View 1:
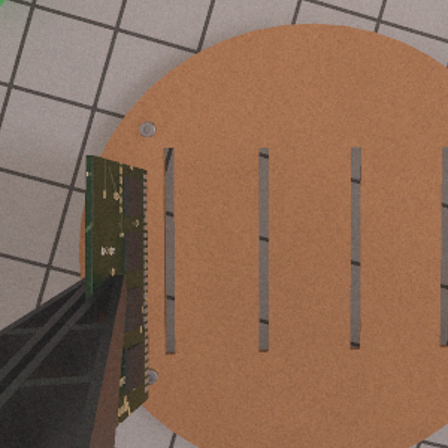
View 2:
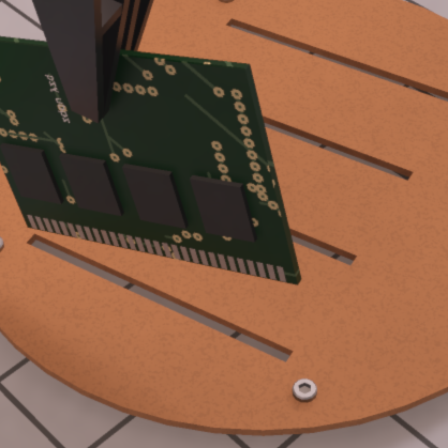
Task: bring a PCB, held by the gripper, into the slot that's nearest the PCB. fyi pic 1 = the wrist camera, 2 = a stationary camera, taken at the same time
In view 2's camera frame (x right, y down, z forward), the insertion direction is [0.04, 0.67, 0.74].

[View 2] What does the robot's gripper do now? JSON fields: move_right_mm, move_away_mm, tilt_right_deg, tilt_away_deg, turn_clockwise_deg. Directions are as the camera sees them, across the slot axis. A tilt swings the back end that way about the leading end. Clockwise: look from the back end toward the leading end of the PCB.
{"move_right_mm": -1.4, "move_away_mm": 4.0, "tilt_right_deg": 10, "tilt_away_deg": -9, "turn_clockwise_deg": 3}
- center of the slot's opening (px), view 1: [169, 251]
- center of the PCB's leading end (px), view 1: [145, 281]
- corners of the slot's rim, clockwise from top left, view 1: [163, 147], [173, 147], [175, 354], [164, 354]
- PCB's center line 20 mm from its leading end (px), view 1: [123, 287]
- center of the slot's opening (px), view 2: [153, 294]
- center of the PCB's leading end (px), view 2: [155, 252]
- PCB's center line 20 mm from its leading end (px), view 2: [127, 171]
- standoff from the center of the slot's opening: 17.5 mm
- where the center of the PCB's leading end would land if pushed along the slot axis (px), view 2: [162, 309]
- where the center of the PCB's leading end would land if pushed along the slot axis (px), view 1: [161, 263]
